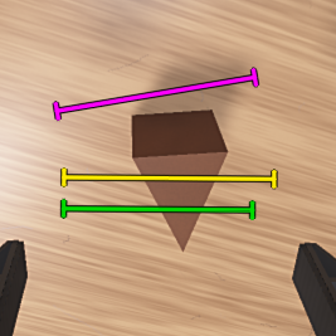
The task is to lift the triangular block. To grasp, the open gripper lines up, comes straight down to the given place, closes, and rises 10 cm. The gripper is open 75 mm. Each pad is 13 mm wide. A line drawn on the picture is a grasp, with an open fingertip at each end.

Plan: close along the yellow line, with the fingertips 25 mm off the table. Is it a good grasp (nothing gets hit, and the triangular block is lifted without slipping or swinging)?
Yes
